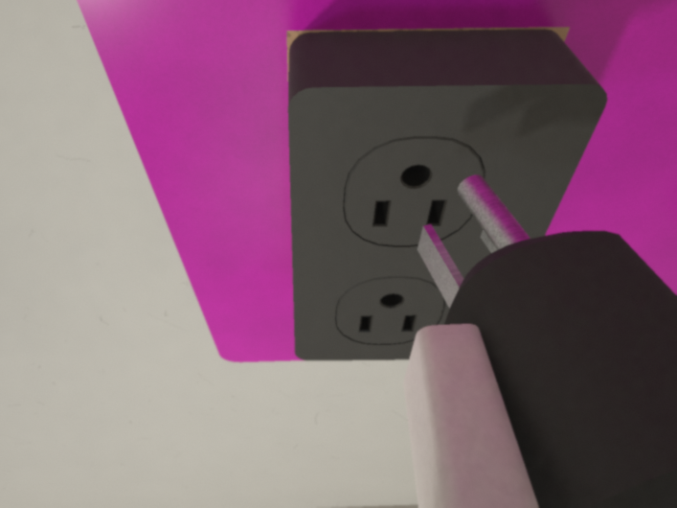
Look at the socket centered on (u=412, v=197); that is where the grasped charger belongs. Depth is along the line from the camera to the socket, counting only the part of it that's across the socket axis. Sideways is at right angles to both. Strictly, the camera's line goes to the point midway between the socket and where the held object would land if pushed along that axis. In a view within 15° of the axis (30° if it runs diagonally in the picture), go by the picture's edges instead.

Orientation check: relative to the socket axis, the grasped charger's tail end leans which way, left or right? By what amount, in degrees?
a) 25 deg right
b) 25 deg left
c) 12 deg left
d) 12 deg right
d
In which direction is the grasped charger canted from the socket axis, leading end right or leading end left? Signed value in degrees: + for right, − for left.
-12
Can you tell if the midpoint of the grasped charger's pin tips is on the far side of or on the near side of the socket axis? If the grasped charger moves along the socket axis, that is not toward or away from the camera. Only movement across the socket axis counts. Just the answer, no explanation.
near side
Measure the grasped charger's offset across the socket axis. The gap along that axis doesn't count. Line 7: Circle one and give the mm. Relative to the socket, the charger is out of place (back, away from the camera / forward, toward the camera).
Forward, toward the camera, 13.2 mm
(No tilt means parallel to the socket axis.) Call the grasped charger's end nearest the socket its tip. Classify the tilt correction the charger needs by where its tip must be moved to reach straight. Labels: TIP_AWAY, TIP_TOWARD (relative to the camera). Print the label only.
TIP_AWAY
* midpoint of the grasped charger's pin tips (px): (461, 209)
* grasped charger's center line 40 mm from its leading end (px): (613, 431)
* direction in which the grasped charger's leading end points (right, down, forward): [-0.24, -0.69, 0.68]
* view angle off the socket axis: 44 deg
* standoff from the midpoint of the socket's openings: 20.3 mm
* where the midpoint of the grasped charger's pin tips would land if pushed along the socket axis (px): (438, 140)
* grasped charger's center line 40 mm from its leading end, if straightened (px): (540, 439)
